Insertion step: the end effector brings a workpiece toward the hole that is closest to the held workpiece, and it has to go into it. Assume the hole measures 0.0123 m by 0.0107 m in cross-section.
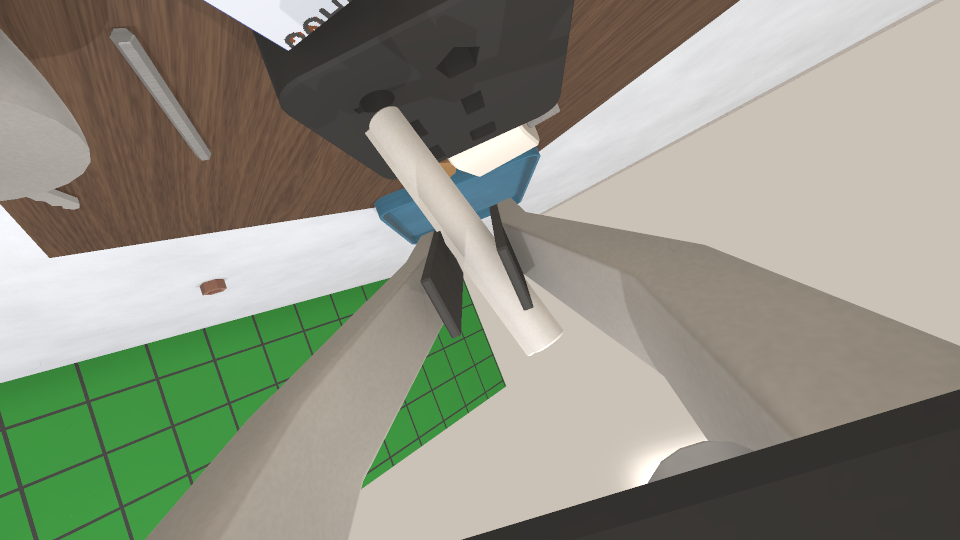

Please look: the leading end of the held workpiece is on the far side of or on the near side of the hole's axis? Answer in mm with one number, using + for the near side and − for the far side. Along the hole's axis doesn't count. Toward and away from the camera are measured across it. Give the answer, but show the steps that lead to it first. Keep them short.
Tip at [383, 118], hole at [377, 101]
Gap along the axis ≈ 5.4 mm
Pushed straight in, it lands at [377, 101]
Its miss has a component of 0.1 px to the far side
Scale that way ≈ 1.97 px/mm
Offset = 0.1 / 1.97 = 0.1 mm
Final answer: -0.1

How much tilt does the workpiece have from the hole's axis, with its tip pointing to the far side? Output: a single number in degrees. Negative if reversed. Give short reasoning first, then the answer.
If it were straight, the workpiece would be seen about 62° from end-on
It's seen about 60° from end-on
Its rear end leans 62 - 60 = 2° to the near side, so its tip points to the far side
Final answer: 2

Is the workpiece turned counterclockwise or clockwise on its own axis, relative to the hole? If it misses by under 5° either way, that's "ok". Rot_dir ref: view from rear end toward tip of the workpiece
ok

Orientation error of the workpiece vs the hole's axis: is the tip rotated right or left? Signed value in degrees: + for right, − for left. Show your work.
Tip at [383, 118]
50 mm back along its center line: [485, 256]
If it were straight, that would be at [446, 278]
The difference has a component of 44.1 px right
At about 3.58 px/mm, that's 44.1 / 3.58 = 12.3 mm
Its rear end leans asin(12.3 / 50) = 14° that way, so its tip points left
Final answer: -14

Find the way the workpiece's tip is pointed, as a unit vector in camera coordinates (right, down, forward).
[-0.59, -0.80, 0.08]

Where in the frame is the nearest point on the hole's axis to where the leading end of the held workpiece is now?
[383, 118]
